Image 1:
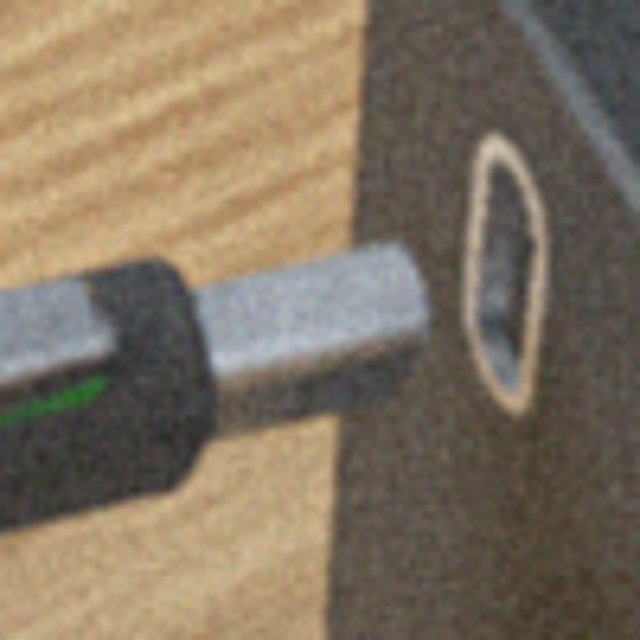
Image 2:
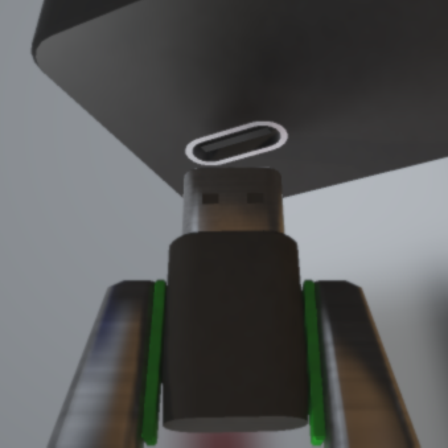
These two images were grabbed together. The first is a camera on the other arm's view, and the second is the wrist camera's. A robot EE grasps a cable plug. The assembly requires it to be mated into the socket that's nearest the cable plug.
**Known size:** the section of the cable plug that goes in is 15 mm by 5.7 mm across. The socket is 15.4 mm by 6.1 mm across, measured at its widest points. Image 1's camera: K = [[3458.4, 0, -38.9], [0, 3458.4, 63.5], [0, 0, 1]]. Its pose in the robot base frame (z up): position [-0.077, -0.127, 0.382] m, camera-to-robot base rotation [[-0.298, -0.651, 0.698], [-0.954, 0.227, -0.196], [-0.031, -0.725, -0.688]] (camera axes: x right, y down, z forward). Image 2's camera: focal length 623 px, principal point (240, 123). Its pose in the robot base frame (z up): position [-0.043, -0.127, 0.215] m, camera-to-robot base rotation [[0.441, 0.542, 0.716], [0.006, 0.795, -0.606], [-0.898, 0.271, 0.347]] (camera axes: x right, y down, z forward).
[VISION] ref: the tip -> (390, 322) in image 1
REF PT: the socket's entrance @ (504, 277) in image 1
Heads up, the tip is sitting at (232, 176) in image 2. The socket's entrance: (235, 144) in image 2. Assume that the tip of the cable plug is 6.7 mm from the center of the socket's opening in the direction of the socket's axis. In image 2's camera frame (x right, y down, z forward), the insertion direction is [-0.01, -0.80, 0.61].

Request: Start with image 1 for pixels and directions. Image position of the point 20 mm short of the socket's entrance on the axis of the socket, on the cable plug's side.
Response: (136, 373)

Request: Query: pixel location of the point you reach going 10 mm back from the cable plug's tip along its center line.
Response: (203, 367)

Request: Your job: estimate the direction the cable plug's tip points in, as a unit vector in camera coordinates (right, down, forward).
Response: [0.96, -0.21, 0.18]

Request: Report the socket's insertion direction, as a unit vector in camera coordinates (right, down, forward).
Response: [0.95, -0.23, 0.20]

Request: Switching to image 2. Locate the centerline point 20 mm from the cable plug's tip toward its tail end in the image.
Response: (234, 303)

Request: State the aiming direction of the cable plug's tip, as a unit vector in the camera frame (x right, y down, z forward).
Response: [-0.02, -0.81, 0.59]

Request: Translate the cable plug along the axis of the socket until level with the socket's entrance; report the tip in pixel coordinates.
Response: (232, 140)

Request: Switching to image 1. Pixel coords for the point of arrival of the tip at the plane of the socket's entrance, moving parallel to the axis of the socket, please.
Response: (513, 290)

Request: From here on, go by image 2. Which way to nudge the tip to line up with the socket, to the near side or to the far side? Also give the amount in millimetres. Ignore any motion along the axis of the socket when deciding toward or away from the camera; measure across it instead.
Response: Far side, 0.9 mm

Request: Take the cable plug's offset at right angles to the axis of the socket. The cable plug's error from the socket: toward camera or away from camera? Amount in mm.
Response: Toward camera, 0.9 mm.

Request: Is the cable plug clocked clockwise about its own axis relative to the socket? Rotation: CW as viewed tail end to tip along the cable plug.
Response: Yes

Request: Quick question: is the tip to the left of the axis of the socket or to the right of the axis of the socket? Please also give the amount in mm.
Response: Left, 0.5 mm

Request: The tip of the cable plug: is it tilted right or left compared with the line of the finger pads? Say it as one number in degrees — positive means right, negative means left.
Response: -1

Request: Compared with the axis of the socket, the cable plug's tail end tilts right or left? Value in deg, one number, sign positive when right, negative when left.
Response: 1

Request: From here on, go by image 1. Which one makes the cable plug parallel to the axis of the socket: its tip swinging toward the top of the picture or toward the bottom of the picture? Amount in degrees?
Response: Up, 1°
